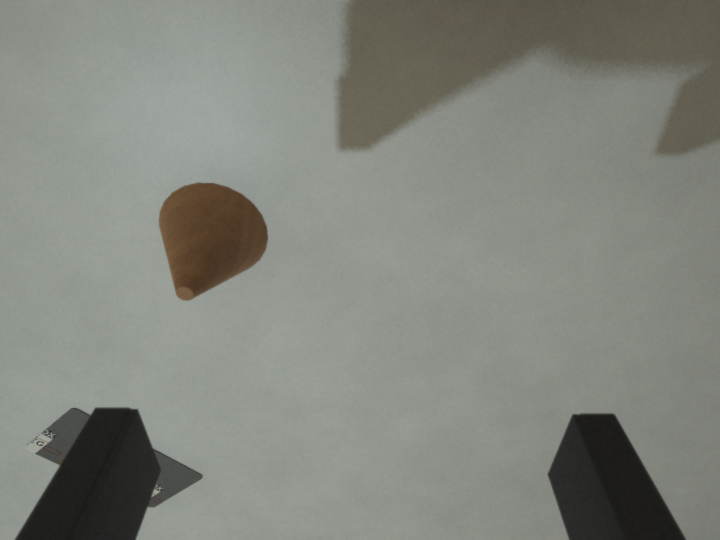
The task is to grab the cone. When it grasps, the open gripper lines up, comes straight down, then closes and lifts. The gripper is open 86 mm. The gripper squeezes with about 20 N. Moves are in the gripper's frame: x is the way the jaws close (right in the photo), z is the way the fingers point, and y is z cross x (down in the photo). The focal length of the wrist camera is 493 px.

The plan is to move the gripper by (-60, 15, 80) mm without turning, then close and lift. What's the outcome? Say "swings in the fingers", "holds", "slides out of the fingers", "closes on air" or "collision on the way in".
holds

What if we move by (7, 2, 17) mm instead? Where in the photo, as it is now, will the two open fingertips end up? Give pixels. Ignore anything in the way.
(205, 383) and (561, 388)

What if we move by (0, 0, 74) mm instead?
(228, 248) and (486, 251)
